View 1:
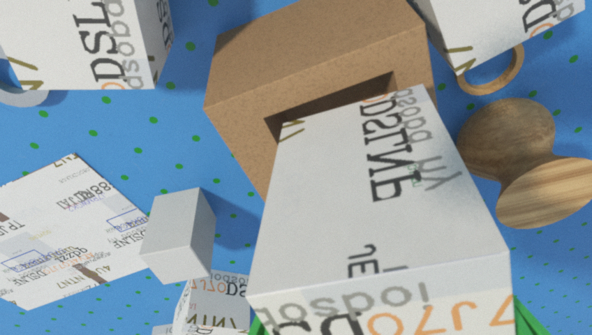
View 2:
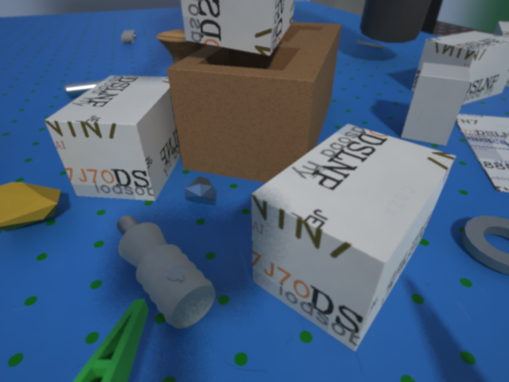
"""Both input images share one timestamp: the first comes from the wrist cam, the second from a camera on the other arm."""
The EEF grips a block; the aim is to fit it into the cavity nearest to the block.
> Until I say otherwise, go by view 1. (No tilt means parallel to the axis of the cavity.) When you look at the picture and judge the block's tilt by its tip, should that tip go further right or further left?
The tip should go further left.
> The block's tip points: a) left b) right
b
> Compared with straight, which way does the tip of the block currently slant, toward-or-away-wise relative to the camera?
Away from the camera
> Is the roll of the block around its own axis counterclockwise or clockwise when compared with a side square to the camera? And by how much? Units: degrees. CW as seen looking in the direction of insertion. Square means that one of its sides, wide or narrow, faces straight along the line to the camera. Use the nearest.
counterclockwise, 7°
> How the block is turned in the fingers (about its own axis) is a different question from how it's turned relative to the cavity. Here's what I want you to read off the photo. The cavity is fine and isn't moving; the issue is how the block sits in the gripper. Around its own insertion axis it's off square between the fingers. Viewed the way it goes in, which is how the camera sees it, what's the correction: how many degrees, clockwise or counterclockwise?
17 degrees clockwise
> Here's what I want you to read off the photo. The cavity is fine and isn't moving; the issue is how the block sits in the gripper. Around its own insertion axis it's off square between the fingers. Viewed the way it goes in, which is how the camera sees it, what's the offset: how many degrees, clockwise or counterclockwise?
17 degrees counterclockwise
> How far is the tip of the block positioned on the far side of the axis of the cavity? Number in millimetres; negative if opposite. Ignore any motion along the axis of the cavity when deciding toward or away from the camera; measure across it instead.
0
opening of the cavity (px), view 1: [345, 144]
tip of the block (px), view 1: [366, 161]
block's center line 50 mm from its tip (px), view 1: [383, 281]
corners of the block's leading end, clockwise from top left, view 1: [283, 123], [422, 83], [443, 195], [323, 221]
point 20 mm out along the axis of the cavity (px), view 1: [355, 182]
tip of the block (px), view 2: [242, 30]
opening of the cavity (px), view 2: [252, 55]
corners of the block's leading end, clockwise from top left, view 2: [185, 40], [219, 10], [292, 22], [270, 56]
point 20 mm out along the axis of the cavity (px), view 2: [251, 14]
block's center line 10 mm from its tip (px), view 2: [242, 10]
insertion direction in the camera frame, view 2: [0.01, 0.80, 0.60]
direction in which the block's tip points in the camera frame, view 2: [-0.03, 0.67, 0.74]
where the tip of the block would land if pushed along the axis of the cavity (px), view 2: [242, 54]
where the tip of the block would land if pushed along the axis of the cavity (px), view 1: [359, 139]
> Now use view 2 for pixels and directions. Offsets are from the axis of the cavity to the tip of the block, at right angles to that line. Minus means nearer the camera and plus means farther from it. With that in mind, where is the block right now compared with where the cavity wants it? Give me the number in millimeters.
+2 mm
